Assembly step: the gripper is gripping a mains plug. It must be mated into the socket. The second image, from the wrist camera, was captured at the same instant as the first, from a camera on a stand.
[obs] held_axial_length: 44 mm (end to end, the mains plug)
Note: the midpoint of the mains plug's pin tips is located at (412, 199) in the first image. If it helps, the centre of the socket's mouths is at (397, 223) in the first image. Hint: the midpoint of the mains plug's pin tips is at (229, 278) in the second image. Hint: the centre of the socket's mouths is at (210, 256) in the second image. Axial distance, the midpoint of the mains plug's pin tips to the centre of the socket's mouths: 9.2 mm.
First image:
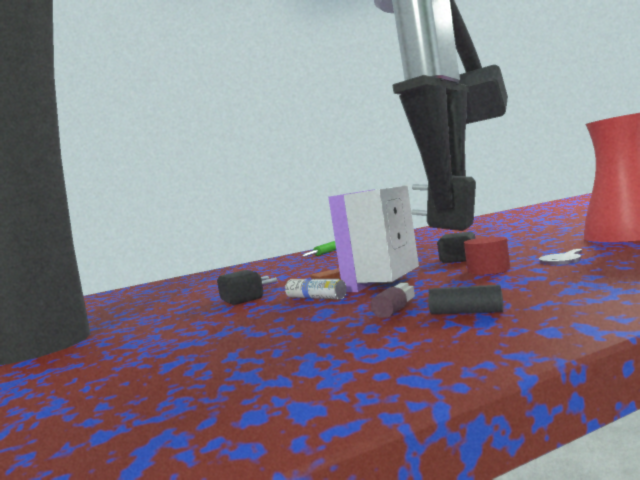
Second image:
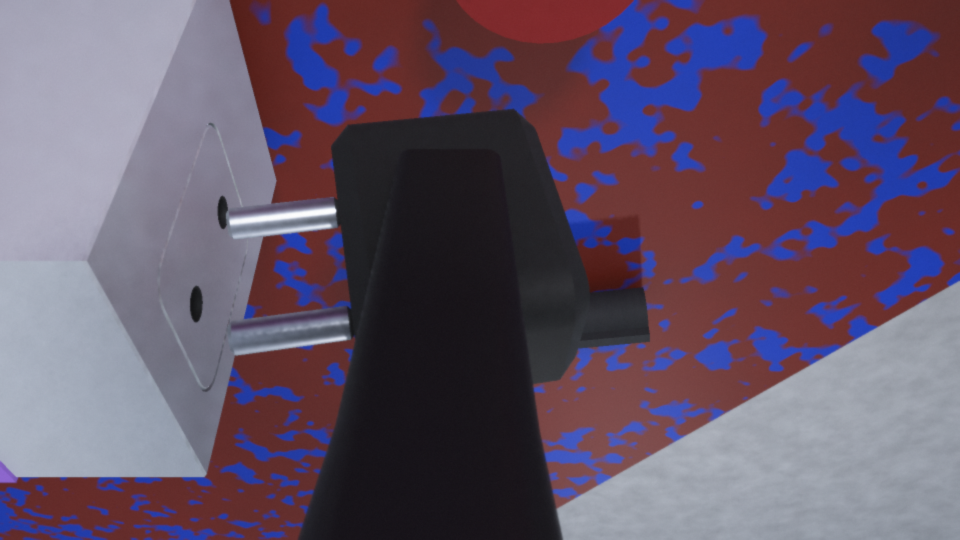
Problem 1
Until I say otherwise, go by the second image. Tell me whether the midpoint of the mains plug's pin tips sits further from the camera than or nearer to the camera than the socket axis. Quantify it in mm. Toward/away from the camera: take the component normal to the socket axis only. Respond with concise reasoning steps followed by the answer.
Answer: The second image: leading end at (229, 278), socket at (210, 256)
The first image: leading end at (412, 199), socket at (397, 223)
Let g be the gap along the axis, d the offset away from the second image's camera, and s the offset downward in the second image
s ≈ 3.2 mm
In the second image it looks 2.3 mm out along the axis: 0.95 g + 0.32 d = 2.3
In the first image it looks -16.6 mm across the axis (down is positive): 0.72 d - 0.7 s = -16.6
Solving: g = 9.1 mm, d = -19.9 mm
Final answer: 19.9 mm nearer
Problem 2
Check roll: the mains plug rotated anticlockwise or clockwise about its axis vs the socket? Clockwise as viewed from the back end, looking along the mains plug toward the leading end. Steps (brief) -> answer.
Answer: Across its leading end, its midline runs from (228, 213) to (230, 352)
Matched to the socket, that would run from (229, 216) to (229, 350)
So it's rolled about 3° anticlockwise
Final answer: Anticlockwise
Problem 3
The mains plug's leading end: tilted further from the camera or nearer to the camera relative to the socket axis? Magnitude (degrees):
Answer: 9 degrees nearer
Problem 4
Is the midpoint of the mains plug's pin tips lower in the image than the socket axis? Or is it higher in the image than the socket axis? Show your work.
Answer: Leading end at (229, 278), socket at (210, 256)
Gap along the axis ≈ 9.2 mm
Pushed straight in, it lands at (159, 278)
Its miss has a component of 22.4 px toward the bottom of the picture
Scale that way ≈ 6.97 px/mm
Offset = 22.4 / 6.97 = 3.2 mm
Final answer: Lower
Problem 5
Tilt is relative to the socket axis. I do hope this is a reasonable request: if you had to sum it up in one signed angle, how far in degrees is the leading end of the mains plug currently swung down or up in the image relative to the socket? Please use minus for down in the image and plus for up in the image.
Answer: -7°
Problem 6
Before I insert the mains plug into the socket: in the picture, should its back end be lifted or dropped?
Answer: Dropped
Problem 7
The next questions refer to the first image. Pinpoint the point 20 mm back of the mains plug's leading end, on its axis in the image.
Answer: (438, 201)
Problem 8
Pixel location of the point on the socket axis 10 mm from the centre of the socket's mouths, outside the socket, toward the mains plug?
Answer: (409, 222)
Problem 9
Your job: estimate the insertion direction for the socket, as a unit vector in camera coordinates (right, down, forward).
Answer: [-0.82, 0.08, 0.57]
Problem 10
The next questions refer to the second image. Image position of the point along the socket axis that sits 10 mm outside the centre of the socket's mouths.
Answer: (274, 256)
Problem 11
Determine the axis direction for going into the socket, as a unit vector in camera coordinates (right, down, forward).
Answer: [-1.00, 0.00, 0.00]
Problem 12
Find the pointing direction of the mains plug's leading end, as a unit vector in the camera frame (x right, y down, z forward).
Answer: [-0.98, 0.13, -0.16]
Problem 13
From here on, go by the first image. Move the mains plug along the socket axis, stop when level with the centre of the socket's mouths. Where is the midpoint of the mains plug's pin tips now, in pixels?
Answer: (401, 201)
